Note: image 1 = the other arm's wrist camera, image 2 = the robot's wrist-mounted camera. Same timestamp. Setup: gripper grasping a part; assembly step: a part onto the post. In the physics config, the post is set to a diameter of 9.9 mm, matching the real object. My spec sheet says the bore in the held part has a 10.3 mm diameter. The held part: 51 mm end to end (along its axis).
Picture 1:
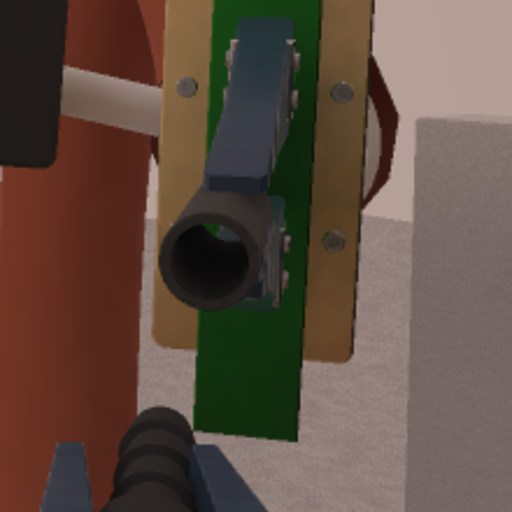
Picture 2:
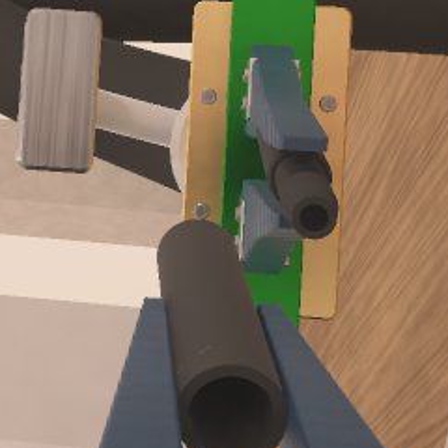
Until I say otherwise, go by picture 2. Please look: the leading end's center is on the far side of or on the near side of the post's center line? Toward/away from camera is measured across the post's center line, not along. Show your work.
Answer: Picture 2: leading end at (196, 256), post at (314, 218)
Picture 1: leading end at (208, 261), post at (161, 434)
Let g be the gap along the axis, d the offset away from picture 2's camera, and s the offset to the right in picture 2
s ≈ -20.4 mm
In picture 2 it looks 0.1 mm out along the axis: 0.28 g + 0.94 d + 0.19 s = 0.1
In picture 1 it looks 23.1 mm out along the axis: 0.39 g - 0.13 d - 0.91 s = 23.1
Solving: g = 11.9 mm, d = 0.7 mm
Final answer: far side

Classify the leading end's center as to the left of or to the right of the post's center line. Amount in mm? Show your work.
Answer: Leading end at (196, 256), post at (314, 218)
Gap along the axis ≈ 11.8 mm
Pushed straight on, it lands at (197, 236)
Its miss has a component of 118.2 px left
Scale that way ≈ 5.79 px/mm
Offset = 118.2 / 5.79 = 20.4 mm
Final answer: 20.4 mm left

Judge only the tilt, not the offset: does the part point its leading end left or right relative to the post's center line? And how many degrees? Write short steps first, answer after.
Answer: Leading end at (196, 256)
50 mm back along its center line: (230, 414)
If it were straight, that would be at (191, 384)
The difference has a component of 34.2 px right
At about 8.47 px/mm, that's 34.2 / 8.47 = 4.0 mm
Its rear end leans asin(4.0 / 50) = 5° that way, so its leading end points left
Final answer: 5° left

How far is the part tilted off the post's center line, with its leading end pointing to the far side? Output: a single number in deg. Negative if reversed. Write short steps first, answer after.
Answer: If it were straight, the part would be seen about 17° from end-on
It's seen about 22° from end-on
Its rear end leans 22 - 17 = 5° to the far side, so its leading end points to the near side
Final answer: -5
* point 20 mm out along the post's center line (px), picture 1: (168, 378)
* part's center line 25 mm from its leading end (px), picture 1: (221, 233)
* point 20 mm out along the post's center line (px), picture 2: (327, 252)
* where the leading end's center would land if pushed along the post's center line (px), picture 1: (207, 287)

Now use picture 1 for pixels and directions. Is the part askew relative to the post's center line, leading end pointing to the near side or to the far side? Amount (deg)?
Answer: 5° to the near side

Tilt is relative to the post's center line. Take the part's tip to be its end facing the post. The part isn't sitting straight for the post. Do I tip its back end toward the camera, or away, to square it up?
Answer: Toward

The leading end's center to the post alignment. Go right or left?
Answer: left

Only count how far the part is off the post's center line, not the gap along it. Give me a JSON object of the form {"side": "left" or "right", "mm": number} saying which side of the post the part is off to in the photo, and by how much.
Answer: {"side": "right", "mm": 4.1}
